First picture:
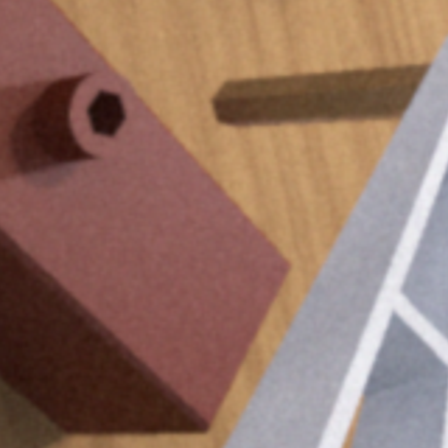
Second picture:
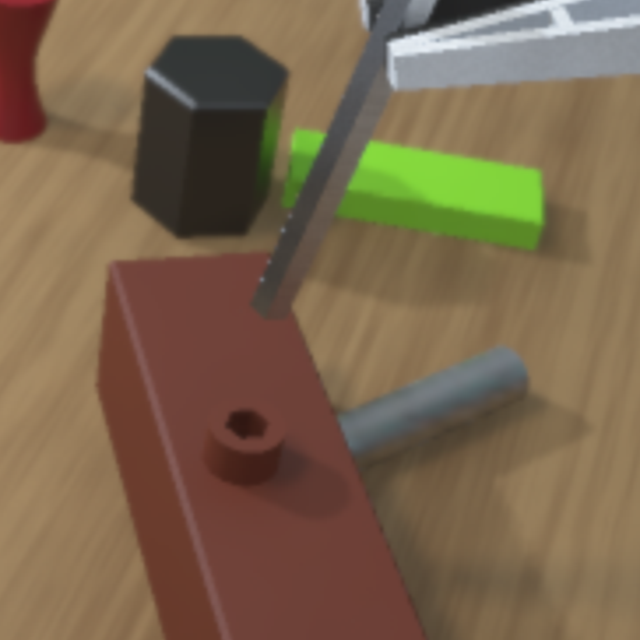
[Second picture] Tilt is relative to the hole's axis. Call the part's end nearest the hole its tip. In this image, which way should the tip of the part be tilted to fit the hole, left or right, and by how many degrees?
Right, 11 degrees
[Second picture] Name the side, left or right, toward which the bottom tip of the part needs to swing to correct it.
right
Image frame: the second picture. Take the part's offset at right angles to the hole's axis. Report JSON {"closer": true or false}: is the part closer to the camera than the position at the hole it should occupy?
{"closer": false}
